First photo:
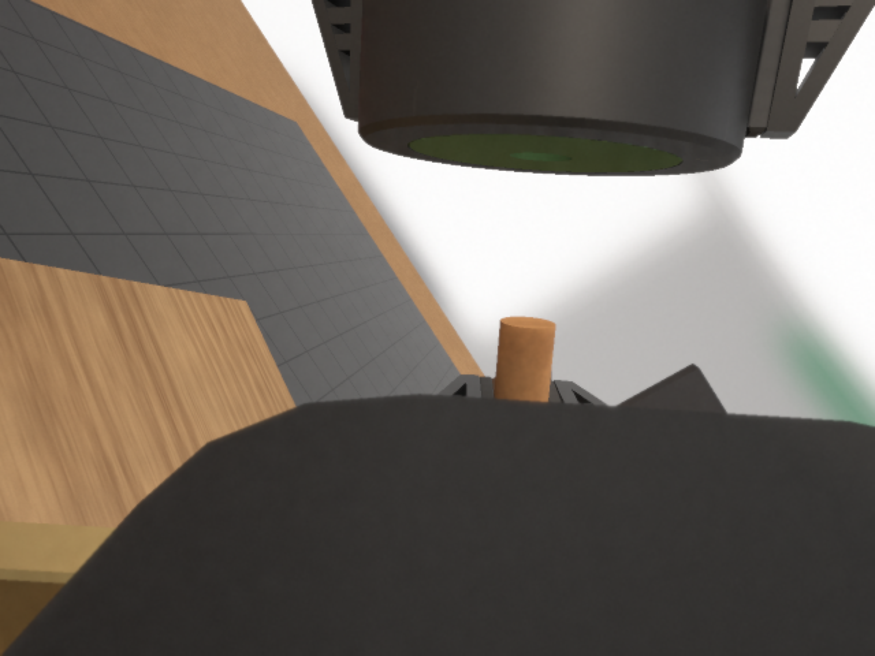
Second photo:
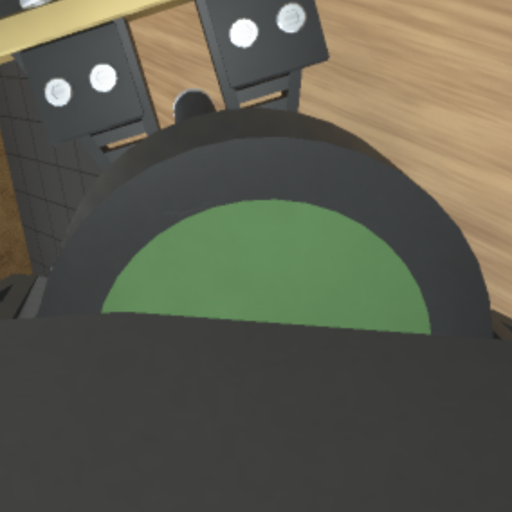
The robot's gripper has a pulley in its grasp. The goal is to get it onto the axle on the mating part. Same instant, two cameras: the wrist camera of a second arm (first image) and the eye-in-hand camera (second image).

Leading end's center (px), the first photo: (540, 157)
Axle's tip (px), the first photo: (527, 322)
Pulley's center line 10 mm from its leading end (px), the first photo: (548, 80)
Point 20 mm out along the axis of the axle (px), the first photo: (540, 183)
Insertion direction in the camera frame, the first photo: [-0.06, 0.97, 0.22]
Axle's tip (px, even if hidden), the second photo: (229, 242)
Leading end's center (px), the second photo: (245, 294)
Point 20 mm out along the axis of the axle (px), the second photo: (241, 290)
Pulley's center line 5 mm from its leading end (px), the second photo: (249, 311)
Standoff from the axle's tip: 23 mm
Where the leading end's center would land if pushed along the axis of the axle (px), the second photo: (230, 237)
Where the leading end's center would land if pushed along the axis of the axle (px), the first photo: (525, 323)

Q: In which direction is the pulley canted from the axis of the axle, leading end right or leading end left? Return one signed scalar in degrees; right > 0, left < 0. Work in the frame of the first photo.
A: -1

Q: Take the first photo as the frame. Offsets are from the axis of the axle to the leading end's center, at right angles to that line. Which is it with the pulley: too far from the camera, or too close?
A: Too close to the camera, 1 mm.

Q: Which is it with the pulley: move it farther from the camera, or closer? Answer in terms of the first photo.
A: Move it farther from the camera, 1 mm.

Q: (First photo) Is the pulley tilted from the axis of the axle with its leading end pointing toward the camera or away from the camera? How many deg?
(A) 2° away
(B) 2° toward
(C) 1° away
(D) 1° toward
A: B
